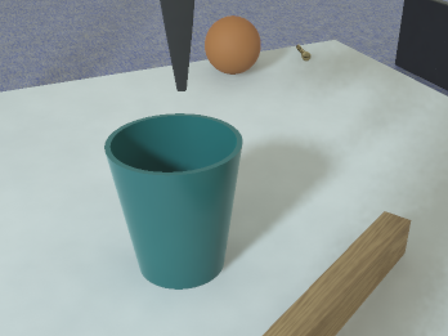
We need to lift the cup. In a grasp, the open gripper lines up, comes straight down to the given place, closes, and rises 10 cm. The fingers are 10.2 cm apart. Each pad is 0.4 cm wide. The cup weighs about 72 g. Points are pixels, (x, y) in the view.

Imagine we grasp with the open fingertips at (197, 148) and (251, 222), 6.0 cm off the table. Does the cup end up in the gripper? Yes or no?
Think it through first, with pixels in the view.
Way in: clear.
The fingers overlap it by 3.2 cm from their tips.
They meet a corner or a slope.
That's too steep for friction to hold.
Answer: No
